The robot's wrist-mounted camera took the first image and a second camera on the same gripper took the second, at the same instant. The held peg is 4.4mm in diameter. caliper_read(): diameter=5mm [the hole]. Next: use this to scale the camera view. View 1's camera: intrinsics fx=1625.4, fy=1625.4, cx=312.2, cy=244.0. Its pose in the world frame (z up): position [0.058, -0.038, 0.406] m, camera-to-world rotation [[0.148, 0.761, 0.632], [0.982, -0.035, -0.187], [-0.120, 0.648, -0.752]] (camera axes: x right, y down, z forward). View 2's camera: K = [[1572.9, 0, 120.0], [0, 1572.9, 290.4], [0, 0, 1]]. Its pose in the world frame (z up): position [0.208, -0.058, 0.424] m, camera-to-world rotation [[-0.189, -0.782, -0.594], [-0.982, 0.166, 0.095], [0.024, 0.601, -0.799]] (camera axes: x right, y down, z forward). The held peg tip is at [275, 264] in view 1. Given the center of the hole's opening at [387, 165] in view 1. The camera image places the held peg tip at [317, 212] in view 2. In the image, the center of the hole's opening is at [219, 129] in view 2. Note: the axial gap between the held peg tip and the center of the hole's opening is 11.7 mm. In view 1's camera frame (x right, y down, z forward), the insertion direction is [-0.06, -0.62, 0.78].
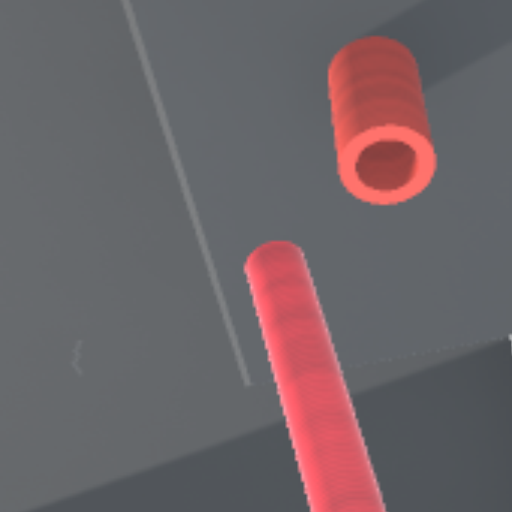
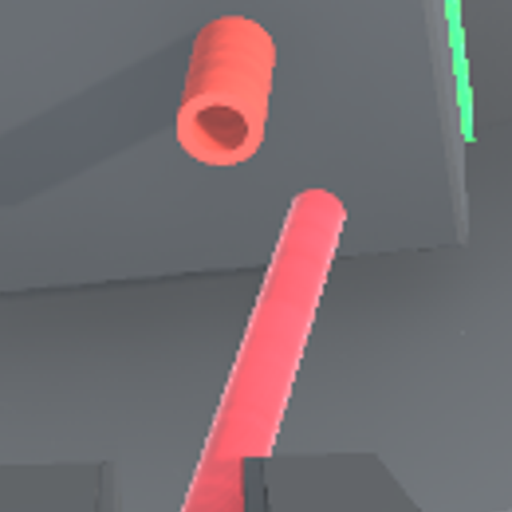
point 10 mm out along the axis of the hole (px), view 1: [399, 244]
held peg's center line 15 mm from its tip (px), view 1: [316, 404]
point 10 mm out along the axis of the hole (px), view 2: [207, 195]
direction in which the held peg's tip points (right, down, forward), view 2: [0.29, -0.62, 0.73]
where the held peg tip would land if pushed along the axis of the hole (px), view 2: [325, 133]
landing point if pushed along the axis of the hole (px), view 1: [269, 170]

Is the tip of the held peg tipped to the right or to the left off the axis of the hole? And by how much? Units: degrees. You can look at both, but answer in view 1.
8.2 degrees left

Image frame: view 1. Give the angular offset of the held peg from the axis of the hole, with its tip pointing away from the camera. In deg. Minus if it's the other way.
0.0

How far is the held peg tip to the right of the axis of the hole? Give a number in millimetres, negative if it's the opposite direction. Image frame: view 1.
-9.2

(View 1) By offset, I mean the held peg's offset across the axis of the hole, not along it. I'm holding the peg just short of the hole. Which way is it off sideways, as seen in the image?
Left.

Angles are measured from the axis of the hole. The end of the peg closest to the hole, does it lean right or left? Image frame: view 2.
It leans right.

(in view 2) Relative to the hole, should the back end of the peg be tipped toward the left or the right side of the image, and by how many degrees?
Toward the right side, 8.1 degrees
